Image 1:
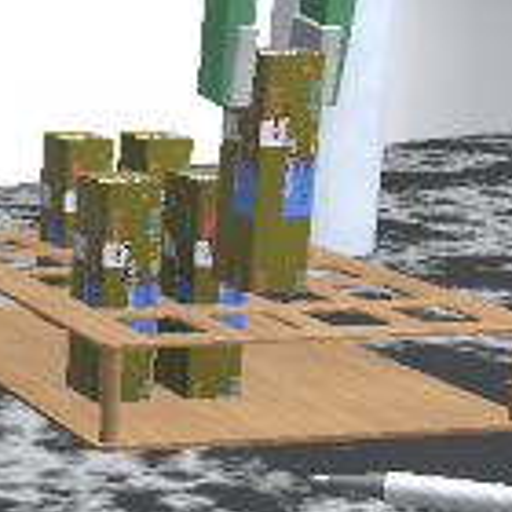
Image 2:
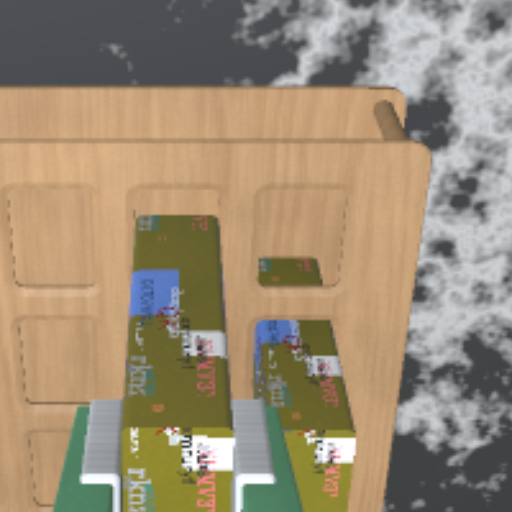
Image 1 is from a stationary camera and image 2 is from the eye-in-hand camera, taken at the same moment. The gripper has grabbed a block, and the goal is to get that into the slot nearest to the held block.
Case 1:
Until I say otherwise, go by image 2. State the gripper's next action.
It's lined up and straight, so push it straight in.
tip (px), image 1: (257, 284)
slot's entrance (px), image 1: (254, 318)
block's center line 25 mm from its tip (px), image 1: (264, 195)
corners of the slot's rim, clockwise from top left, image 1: (203, 311), (264, 308), (306, 326), (243, 328)
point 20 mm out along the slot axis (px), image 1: (259, 248)
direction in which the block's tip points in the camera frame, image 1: [-0.01, 0.95, 0.30]
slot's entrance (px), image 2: (177, 241)
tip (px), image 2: (177, 265)
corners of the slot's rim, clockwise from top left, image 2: (134, 191), (220, 191), (217, 289), (136, 289)
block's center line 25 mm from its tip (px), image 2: (177, 336)
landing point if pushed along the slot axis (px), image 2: (177, 240)
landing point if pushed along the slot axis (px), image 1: (254, 318)
